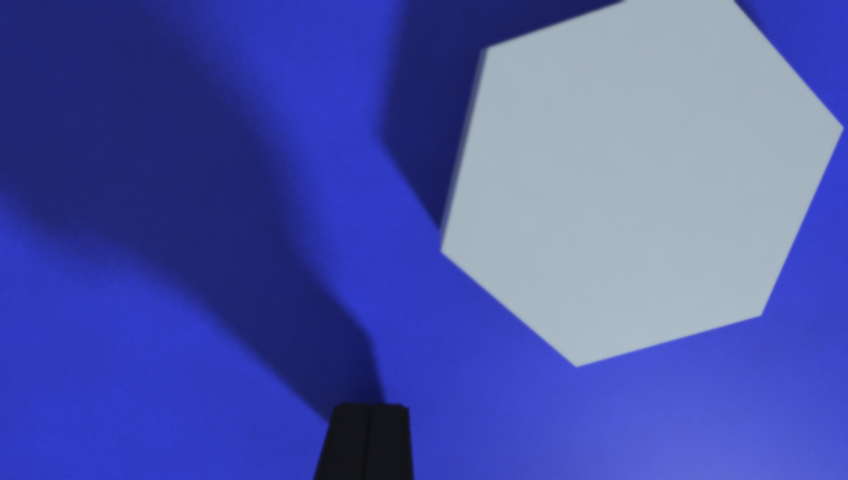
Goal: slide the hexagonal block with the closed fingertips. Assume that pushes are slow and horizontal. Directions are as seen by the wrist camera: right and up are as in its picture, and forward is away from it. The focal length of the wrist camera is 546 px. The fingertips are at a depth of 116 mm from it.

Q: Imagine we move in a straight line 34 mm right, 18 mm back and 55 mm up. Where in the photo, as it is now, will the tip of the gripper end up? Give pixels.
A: [554, 159]

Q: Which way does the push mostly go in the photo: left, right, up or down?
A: up

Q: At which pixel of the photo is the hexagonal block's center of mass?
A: [623, 184]

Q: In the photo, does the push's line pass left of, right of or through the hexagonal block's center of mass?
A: Left of it

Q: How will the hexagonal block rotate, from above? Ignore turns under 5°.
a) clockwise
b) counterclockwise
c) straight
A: a

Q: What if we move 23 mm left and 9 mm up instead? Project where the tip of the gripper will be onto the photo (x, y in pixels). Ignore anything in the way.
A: [263, 389]
